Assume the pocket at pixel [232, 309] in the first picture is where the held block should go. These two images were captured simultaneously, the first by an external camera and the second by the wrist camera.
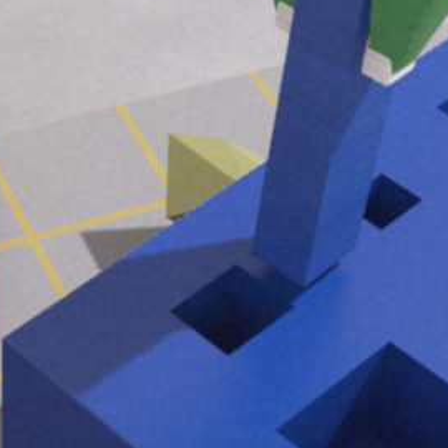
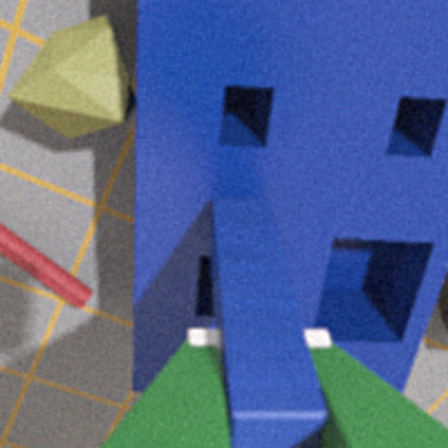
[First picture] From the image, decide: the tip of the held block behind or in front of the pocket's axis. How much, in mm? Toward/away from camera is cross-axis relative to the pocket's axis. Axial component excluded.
14.5 mm behind
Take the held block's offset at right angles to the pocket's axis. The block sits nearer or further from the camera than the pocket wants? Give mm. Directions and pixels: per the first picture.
Further, 14.5 mm.
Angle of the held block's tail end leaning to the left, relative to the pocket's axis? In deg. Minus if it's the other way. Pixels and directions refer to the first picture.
-1
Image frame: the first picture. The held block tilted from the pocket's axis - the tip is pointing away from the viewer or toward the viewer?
Toward
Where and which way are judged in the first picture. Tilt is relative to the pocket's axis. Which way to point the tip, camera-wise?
Away from the camera.
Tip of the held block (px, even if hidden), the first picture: (303, 253)
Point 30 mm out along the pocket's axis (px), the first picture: (249, 195)
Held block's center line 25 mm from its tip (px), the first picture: (323, 151)
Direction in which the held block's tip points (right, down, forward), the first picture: [-0.02, 0.71, 0.70]
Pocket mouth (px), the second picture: (226, 287)
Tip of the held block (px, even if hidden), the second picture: (239, 230)
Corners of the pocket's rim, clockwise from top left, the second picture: (199, 255), (260, 257), (251, 318), (194, 316)
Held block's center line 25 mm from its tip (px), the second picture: (246, 280)
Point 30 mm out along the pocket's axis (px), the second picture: (235, 359)
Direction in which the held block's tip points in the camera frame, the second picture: [-0.02, -0.57, 0.82]
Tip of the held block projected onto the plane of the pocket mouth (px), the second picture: (237, 223)
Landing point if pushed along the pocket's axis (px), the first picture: (300, 265)
